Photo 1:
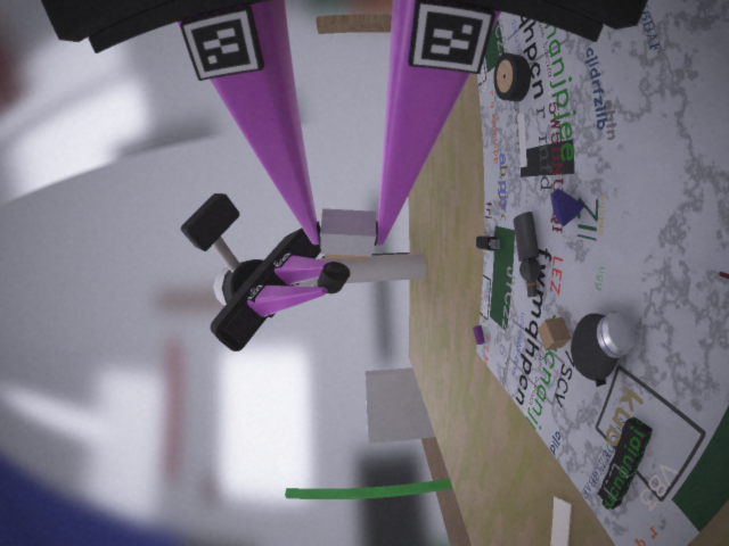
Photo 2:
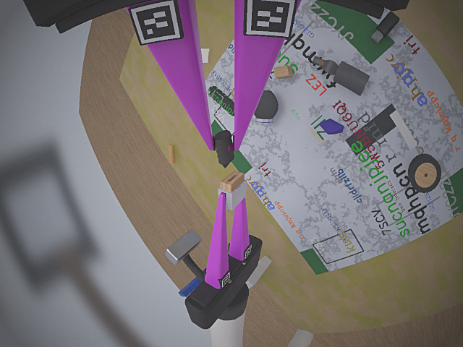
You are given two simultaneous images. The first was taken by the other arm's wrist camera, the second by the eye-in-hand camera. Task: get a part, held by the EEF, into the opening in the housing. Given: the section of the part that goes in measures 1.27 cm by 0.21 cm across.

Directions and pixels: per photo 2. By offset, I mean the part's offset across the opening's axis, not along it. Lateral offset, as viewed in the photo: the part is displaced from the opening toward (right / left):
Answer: Left
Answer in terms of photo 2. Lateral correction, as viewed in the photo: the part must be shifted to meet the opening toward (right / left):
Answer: Right
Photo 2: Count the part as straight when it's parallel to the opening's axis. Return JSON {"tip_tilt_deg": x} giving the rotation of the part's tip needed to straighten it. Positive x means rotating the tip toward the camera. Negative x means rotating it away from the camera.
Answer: {"tip_tilt_deg": 10}
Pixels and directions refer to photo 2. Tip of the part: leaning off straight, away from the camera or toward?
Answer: Away
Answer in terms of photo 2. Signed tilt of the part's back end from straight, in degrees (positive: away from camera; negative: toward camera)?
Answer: -10°
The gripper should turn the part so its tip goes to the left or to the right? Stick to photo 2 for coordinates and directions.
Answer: So the tip goes to the left.
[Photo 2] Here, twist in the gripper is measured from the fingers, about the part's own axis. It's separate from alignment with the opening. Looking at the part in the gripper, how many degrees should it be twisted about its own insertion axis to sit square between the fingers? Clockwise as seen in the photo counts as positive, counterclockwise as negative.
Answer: -28°
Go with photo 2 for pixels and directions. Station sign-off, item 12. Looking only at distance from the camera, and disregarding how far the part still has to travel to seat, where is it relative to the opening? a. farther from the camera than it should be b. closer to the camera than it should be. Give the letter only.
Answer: b
